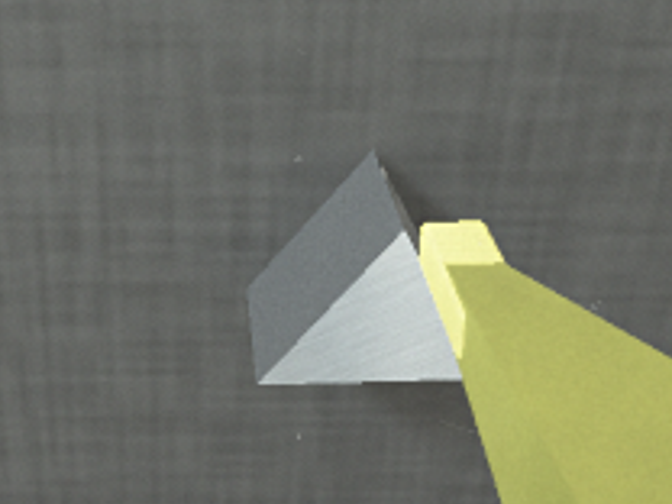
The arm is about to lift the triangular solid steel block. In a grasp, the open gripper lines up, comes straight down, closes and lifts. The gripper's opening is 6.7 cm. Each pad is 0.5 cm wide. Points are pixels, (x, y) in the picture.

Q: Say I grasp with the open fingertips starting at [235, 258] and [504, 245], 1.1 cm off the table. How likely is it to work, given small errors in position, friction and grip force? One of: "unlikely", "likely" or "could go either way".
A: could go either way
